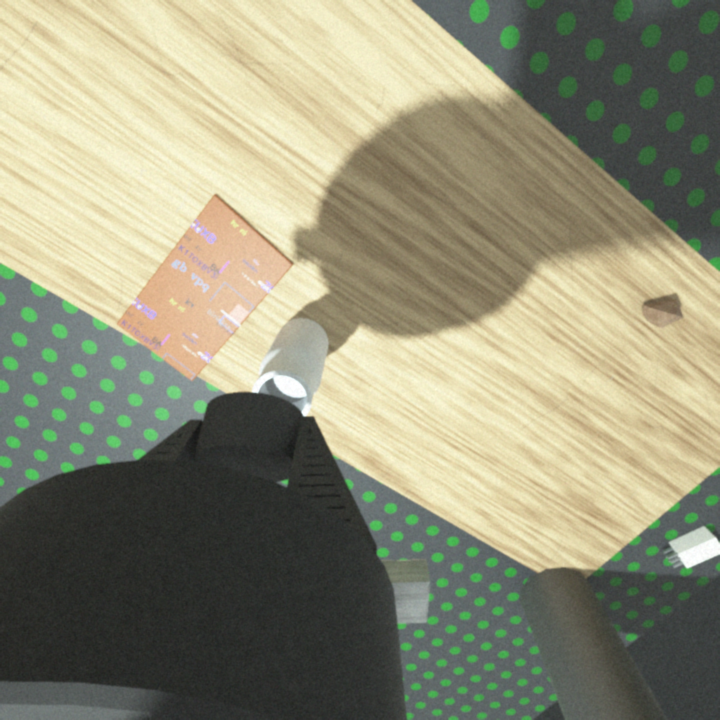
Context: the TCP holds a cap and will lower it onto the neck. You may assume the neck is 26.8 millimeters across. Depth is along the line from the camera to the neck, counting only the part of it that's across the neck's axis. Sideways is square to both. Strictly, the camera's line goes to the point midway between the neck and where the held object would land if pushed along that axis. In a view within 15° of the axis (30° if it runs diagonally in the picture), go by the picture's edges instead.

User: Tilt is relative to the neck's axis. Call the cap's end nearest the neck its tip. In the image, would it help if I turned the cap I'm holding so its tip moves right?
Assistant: Yes

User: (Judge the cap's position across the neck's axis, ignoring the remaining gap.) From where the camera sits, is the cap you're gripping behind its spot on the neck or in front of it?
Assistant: In front

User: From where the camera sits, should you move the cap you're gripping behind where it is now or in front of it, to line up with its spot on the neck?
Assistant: Behind

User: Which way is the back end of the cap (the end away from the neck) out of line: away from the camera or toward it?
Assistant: Away from the camera

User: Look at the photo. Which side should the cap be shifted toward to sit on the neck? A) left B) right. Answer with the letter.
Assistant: B

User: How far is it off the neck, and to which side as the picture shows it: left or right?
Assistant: 6.6 mm to the left

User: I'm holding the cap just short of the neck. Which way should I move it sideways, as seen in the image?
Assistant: Right.
